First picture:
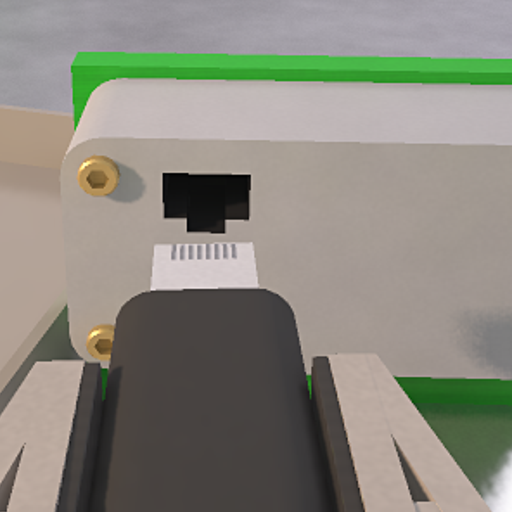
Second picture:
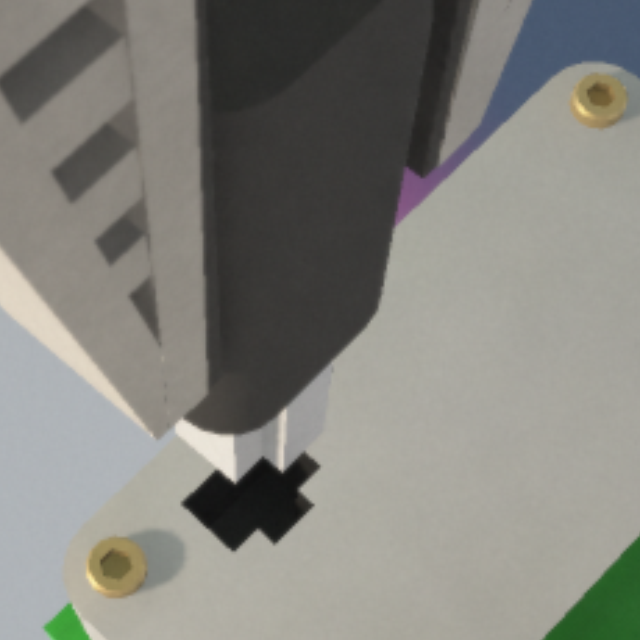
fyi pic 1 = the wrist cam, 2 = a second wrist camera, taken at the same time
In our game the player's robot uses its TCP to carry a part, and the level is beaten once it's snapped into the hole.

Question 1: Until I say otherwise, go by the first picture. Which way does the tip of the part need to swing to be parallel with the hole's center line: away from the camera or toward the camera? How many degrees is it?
2° toward

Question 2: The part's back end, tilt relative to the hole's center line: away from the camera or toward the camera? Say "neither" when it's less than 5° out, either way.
neither
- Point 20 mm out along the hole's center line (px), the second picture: (251, 403)
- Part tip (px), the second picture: (253, 411)
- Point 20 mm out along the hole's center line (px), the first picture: (202, 275)
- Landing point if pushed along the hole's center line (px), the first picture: (207, 196)
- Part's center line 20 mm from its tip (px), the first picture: (206, 369)

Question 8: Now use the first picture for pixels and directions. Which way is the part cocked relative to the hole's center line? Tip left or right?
Left

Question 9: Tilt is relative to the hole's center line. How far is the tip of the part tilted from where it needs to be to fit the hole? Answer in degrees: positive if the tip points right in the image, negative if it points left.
-2°
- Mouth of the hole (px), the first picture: (206, 196)
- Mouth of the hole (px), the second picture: (251, 485)
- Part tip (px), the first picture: (204, 267)
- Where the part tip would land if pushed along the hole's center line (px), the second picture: (252, 483)
